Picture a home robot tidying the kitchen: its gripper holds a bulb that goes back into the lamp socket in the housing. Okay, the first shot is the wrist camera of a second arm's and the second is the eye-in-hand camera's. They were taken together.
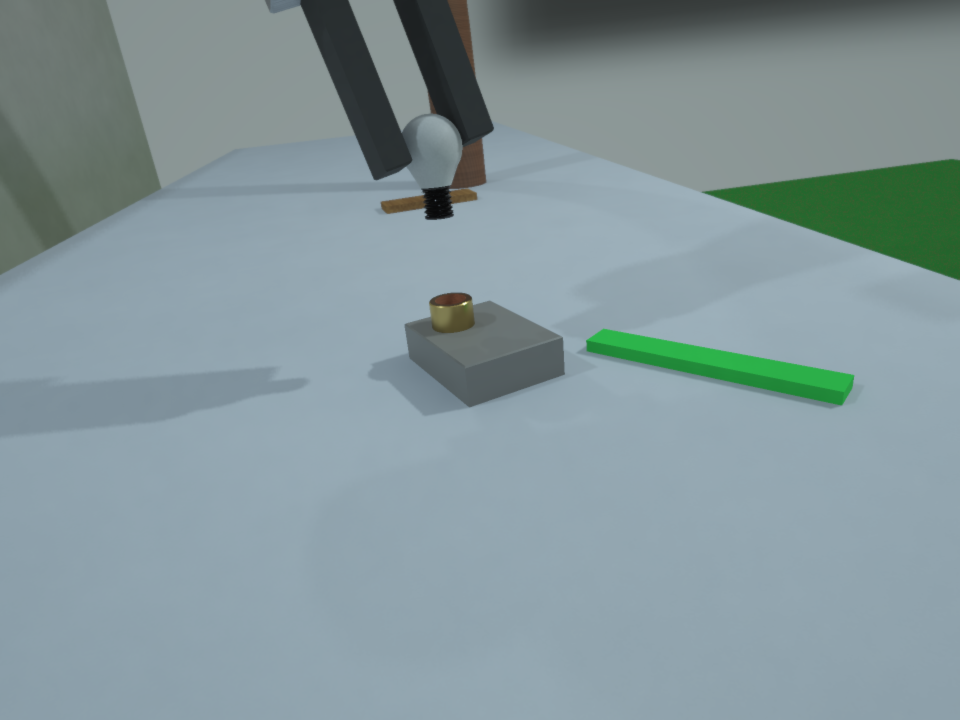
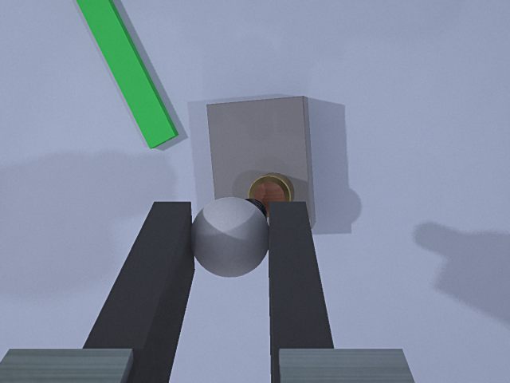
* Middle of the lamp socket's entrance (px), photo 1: [450, 299]
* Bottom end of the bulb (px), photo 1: [439, 217]
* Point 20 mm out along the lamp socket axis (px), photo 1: [444, 252]
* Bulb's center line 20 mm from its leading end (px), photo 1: [433, 164]
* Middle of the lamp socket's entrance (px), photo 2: [269, 197]
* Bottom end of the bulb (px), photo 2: [251, 214]
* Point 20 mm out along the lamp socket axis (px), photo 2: [259, 205]
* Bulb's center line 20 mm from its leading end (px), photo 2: [236, 230]
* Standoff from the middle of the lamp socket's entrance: 33.6 mm
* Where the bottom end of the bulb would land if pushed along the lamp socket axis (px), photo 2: [269, 199]
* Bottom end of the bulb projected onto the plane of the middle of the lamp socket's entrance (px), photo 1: [449, 298]
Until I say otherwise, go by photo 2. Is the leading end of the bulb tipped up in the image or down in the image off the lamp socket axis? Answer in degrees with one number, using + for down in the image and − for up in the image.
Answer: -4.4
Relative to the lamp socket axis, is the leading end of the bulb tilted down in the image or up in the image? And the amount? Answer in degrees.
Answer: 4.4 deg up
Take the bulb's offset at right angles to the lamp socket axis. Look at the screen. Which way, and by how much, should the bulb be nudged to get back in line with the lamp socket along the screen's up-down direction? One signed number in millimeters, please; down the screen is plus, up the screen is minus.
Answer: -0.9 mm
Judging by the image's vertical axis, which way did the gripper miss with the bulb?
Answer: Down
